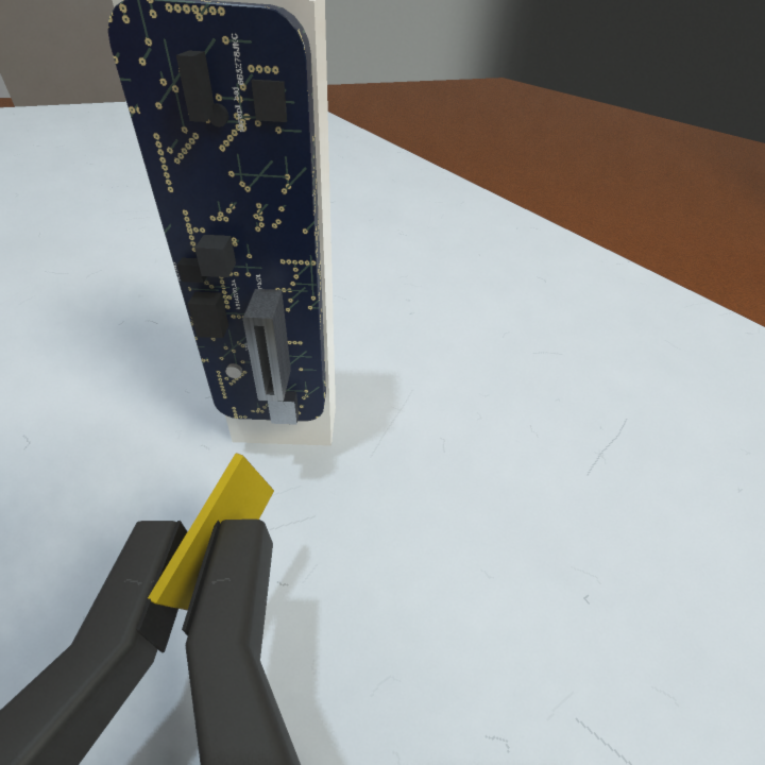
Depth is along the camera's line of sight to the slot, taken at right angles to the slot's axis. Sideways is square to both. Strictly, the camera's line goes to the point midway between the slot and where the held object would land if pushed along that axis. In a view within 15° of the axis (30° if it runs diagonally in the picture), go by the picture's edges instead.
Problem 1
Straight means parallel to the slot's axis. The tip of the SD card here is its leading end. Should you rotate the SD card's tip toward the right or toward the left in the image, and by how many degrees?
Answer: Toward the left, 14°
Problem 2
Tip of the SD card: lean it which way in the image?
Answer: Left
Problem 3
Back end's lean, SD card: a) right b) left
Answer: b
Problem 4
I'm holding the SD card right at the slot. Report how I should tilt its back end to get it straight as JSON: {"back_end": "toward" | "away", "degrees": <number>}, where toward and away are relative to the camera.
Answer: {"back_end": "toward", "degrees": 24}
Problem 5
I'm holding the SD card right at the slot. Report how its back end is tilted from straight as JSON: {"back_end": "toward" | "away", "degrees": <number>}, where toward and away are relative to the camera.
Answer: {"back_end": "away", "degrees": 24}
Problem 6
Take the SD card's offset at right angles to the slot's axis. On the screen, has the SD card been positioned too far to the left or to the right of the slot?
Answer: It has been positioned too far to the right.
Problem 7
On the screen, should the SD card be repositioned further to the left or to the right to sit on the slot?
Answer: It should be repositioned further to the left.
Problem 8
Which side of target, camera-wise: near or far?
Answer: Far.
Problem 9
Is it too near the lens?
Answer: No
